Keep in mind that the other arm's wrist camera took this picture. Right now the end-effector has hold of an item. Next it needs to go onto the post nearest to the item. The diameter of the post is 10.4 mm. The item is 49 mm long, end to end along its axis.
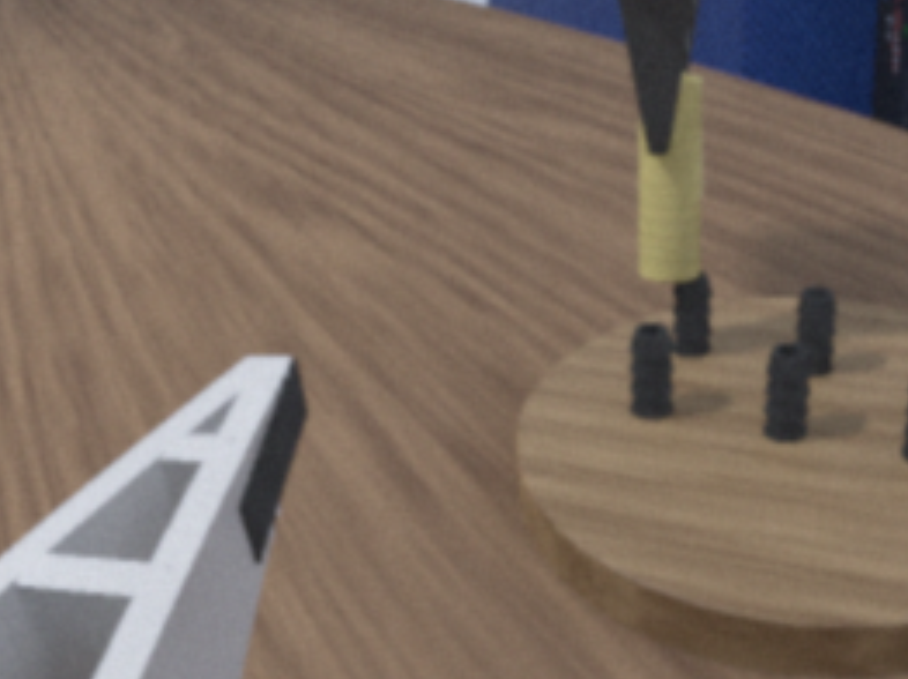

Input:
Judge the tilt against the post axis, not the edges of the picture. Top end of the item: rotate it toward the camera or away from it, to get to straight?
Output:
Toward
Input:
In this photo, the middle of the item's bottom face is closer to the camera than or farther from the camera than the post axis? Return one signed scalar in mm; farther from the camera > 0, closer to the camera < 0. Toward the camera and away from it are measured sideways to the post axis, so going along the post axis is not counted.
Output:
-0.3
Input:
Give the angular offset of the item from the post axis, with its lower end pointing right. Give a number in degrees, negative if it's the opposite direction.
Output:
0
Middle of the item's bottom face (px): x=669, y=273
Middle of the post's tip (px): x=692, y=275
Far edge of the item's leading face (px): x=669, y=264
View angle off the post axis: 66°
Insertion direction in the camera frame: [0.01, 0.90, 0.44]
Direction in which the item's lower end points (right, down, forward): [0.00, 0.94, 0.35]
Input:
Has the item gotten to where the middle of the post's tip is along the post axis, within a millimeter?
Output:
Yes
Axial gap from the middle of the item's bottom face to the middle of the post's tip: 0.8 mm
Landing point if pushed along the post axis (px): x=669, y=276
